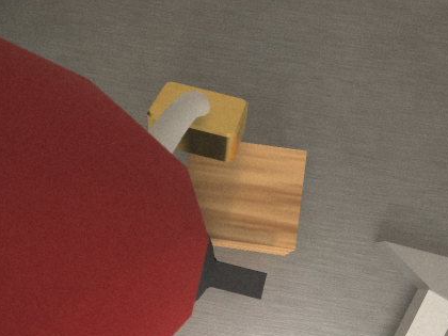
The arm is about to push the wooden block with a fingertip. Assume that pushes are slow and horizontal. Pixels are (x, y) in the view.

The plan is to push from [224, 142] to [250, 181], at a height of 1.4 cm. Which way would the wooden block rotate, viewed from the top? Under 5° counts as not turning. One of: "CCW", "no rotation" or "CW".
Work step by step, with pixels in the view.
In the view, it goes mostly down.
The center of mass is at [243, 202]. Projected to the push's height, it's at [243, 207].
The push's line passes right of the center of mass.
Pushing down, right of the center of mass, turns it clockwise.
Answer: CW
